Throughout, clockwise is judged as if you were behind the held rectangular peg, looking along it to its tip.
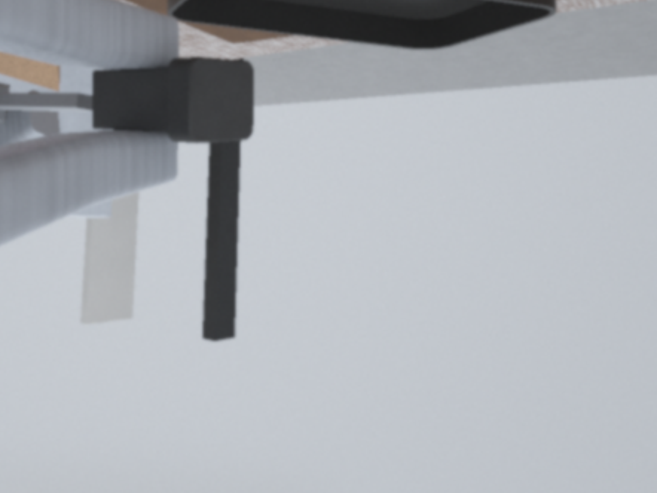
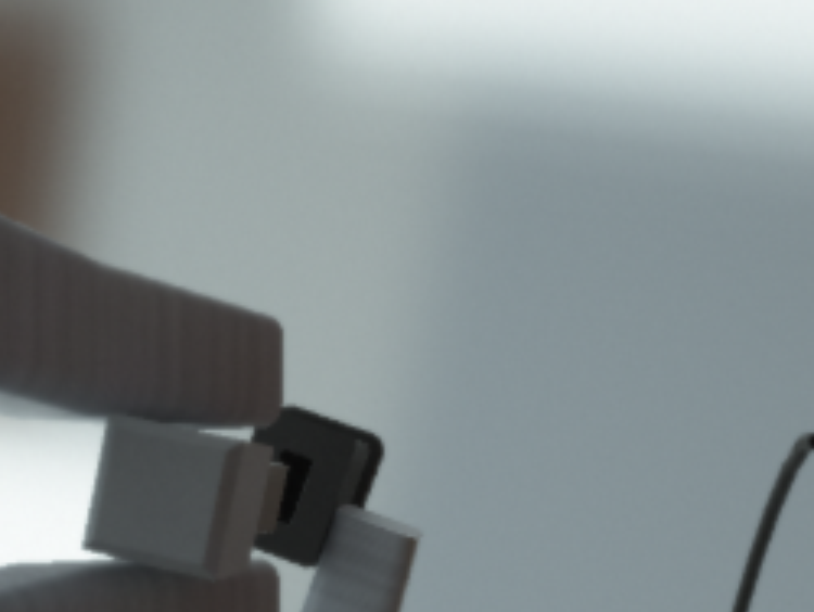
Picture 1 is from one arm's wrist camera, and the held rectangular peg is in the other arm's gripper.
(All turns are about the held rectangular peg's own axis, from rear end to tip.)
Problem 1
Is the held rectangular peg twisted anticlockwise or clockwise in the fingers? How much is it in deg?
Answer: 11 degrees clockwise
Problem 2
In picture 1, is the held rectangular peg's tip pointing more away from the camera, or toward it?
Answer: toward
